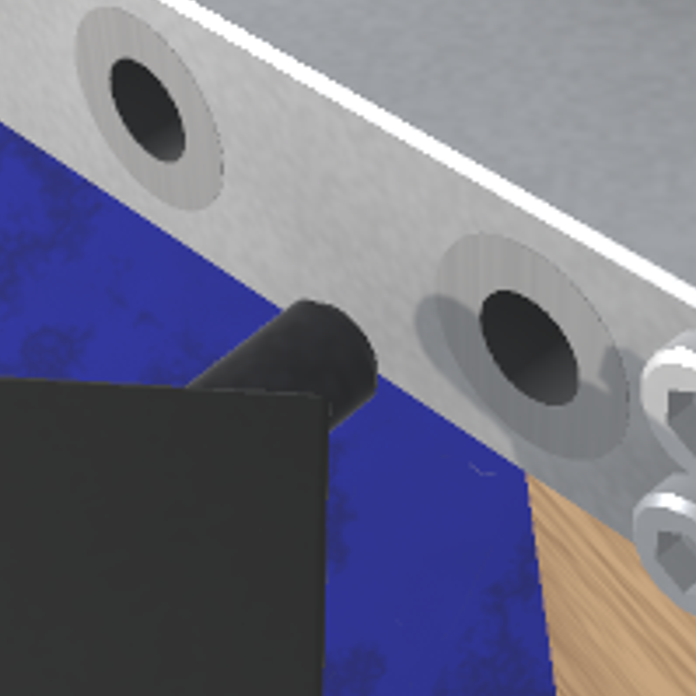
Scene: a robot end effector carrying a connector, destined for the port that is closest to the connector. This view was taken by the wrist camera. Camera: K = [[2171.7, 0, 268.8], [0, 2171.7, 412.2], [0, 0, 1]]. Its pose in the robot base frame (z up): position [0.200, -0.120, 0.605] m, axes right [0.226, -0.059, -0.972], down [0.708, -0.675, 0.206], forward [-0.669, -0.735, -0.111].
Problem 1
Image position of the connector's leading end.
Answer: [347, 339]

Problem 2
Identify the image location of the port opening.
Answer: [529, 348]

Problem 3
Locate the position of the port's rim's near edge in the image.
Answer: [561, 328]

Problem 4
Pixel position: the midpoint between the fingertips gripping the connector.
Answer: [115, 495]

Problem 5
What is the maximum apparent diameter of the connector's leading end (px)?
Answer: 86

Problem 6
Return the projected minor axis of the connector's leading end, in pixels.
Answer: 34

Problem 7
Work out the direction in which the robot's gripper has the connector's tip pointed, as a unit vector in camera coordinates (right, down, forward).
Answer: [0.74, -0.58, 0.35]

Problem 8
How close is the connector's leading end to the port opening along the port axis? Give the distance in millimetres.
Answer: 3.5 mm

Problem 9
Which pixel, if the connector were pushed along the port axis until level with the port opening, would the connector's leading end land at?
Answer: [403, 301]

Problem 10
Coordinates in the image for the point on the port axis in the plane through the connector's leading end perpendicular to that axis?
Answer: [472, 390]

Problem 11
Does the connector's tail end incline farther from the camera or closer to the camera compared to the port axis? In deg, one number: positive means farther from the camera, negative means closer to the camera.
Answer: 6

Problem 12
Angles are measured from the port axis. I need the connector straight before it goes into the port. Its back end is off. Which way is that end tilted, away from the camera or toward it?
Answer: Away from the camera.

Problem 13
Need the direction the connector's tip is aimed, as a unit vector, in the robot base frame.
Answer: [-0.48, 0.09, -0.87]

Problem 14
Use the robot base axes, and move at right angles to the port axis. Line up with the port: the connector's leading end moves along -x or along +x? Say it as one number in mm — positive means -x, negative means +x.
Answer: -6.6

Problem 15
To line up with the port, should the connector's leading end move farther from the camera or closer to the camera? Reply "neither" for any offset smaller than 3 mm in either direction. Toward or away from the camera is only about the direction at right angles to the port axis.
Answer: Closer

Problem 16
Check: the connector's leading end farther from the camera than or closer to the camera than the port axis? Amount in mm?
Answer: 6.2 mm farther

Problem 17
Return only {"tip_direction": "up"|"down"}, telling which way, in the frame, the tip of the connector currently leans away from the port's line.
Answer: {"tip_direction": "up"}

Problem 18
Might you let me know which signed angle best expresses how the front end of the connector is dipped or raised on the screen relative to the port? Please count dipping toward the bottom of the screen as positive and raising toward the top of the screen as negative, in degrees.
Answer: -3°

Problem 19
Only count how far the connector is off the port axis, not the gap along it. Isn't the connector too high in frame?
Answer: Yes

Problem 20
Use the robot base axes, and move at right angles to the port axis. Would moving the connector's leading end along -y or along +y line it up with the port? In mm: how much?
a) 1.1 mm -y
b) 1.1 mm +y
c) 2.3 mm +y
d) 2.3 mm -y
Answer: c

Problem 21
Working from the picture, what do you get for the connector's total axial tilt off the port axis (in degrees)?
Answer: 7
